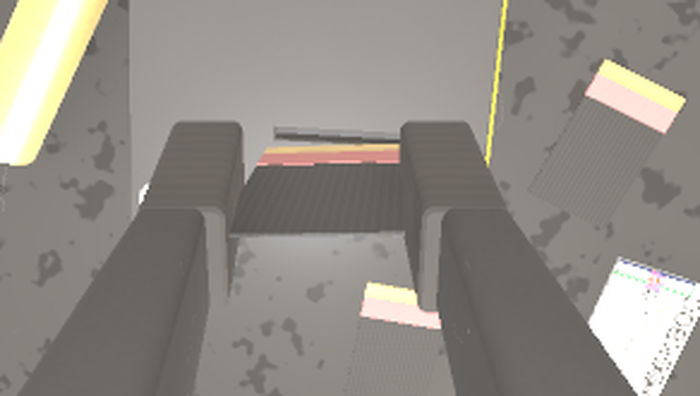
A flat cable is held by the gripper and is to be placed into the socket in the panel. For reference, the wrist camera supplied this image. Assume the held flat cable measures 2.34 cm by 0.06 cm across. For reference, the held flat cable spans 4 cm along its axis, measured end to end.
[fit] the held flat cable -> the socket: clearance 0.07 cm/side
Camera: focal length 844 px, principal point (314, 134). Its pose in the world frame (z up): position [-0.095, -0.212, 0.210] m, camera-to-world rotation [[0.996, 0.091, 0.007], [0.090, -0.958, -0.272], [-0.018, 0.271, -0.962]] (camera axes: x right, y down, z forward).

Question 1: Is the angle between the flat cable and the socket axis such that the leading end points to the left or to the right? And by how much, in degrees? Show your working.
Leading end at (336, 147)
30 mm back along its center line: (316, 208)
If it were straight, that would be at (337, 211)
The difference has a component of 21.1 px to the left
At about 7.54 px/mm, that's 21.1 / 7.54 = 2.8 mm
Its rear end leans asin(2.8 / 30) = 5° that way, so its leading end points to the right
So: Right, 5°
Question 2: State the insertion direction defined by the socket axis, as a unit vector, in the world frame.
[0.00, 0.00, -1.00]
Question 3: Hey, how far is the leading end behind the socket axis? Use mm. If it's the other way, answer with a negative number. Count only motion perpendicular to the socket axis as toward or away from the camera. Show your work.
Leading end at (336, 147), socket at (343, 137)
Gap along the axis ≈ 11.3 mm
Pushed straight in, it lands at (335, 129)
Its miss has a component of 8.3 px toward the viewer
Scale that way ≈ 5.36 px/mm
Offset = 8.3 / 5.36 = 1.5 mm
So: -1.5
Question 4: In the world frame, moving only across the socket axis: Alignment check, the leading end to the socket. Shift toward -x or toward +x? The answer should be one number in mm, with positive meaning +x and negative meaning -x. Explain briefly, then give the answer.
Move to the right ≈ 1.3 mm, along [0.99, 0.14, 0.00]
Move away from the viewer ≈ 1.6 mm, along [0.14, -0.99, 0.00]
x: 1.3 × 0.99 + 1.6 × 0.14 = 1.5 mm
So: +1.5
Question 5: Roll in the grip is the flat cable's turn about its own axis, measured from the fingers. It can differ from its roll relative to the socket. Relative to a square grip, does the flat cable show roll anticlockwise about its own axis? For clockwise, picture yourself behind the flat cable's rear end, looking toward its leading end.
Yes
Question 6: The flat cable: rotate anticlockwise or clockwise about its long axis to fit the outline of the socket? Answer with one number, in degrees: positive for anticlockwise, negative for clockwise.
-6
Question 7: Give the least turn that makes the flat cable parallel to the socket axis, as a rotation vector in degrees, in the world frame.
[0, 5, 0]
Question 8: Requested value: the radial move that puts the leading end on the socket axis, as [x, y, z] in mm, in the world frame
[1.5, -1.4, 0.0]
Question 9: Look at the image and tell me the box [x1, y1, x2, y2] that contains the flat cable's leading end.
[269, 143, 404, 150]
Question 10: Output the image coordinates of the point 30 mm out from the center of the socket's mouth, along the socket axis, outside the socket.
(346, 193)
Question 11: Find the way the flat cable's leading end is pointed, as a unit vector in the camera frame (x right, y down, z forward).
[0.11, -0.26, 0.96]
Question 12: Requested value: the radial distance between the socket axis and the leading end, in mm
2.0 mm
